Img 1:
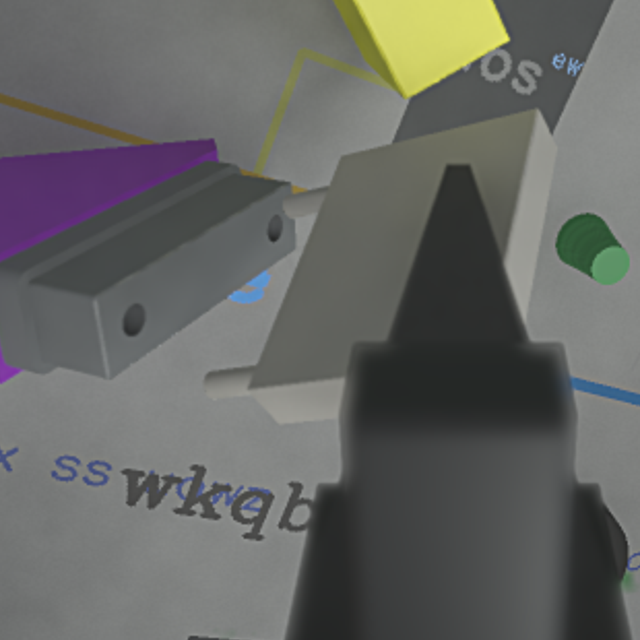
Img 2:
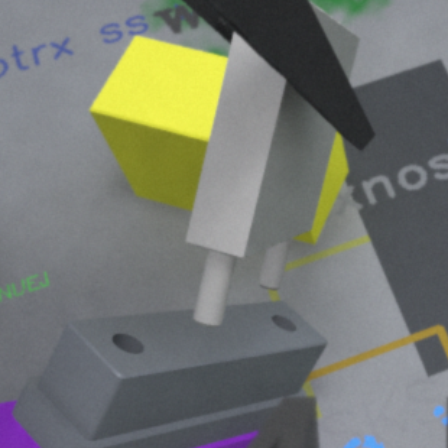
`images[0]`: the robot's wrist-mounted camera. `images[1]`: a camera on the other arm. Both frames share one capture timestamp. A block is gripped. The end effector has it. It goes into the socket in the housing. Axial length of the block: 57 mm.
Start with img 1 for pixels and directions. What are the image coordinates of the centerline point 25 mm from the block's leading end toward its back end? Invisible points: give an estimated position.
(363, 269)
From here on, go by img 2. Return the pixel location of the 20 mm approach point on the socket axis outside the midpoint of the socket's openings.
(258, 250)
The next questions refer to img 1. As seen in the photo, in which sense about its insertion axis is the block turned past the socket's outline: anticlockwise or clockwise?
anticlockwise
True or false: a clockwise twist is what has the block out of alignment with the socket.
False
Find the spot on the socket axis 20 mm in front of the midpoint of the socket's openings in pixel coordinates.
(301, 287)
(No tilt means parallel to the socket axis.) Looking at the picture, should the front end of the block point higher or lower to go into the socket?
higher
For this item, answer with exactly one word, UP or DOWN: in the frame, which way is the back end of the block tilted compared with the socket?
UP
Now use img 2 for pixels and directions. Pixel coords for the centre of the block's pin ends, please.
(241, 303)
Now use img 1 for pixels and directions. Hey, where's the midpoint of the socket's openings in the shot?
(211, 269)
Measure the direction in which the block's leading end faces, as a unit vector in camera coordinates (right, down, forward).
[-0.89, 0.16, 0.43]
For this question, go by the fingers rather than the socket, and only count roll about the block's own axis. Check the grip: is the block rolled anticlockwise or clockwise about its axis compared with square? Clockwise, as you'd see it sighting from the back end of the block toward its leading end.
Anticlockwise
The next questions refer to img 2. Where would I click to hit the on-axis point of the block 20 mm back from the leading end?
(265, 204)
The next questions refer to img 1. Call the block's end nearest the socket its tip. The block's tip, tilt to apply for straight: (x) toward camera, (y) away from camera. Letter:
x
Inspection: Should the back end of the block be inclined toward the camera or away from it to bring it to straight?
The back end should be inclined 8° away from the camera.
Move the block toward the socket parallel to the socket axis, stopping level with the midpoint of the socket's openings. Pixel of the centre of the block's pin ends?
(212, 281)
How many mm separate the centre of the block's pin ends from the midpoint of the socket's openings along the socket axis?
9 mm
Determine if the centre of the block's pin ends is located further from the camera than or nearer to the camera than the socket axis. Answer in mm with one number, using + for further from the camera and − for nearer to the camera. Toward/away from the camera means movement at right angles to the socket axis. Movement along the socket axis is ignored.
1
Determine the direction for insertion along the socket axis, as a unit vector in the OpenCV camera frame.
[-0.92, -0.16, 0.35]
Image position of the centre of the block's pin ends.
(252, 289)
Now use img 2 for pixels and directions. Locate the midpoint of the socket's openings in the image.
(213, 332)
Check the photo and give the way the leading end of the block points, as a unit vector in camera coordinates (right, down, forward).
[-0.27, 0.95, 0.17]
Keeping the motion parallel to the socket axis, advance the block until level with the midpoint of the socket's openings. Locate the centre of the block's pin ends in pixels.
(221, 340)
